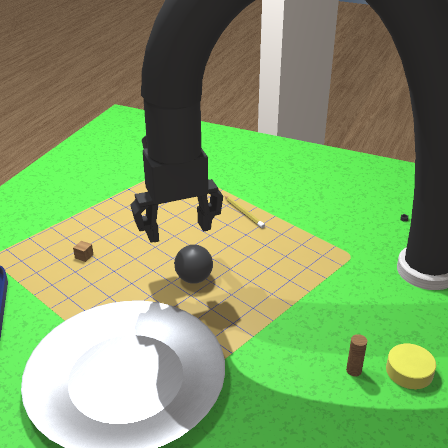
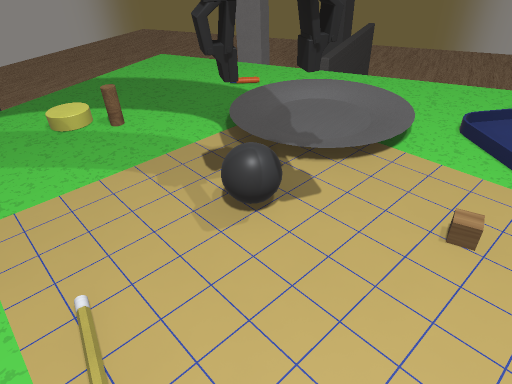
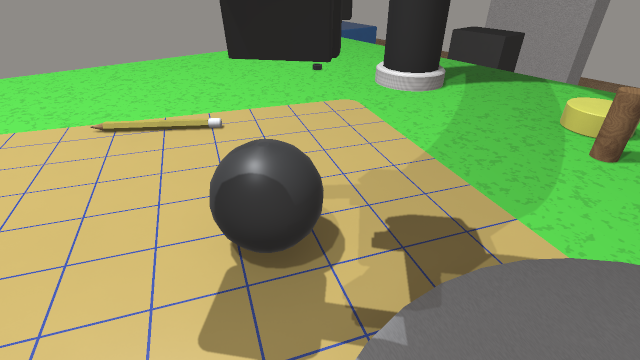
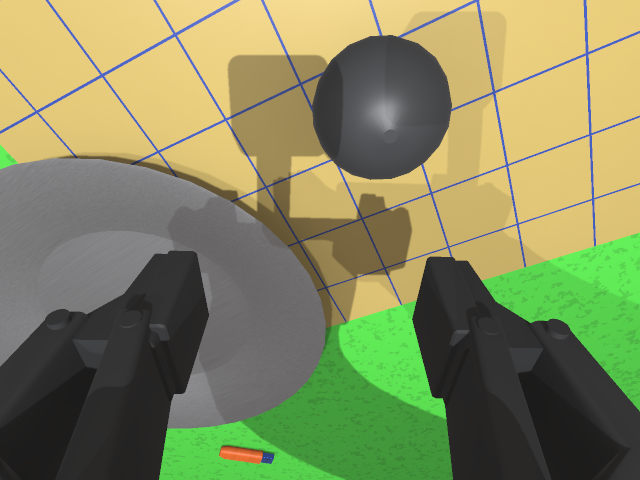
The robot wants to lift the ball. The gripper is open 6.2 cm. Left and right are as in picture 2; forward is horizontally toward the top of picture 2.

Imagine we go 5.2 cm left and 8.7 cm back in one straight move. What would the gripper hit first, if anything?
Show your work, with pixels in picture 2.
Path of the gripper's tip: (269, 73) to (197, 112)
Height above the table: 11.2 cm to 11.2 cm
Nothing is in the way.
Answer: Nothing
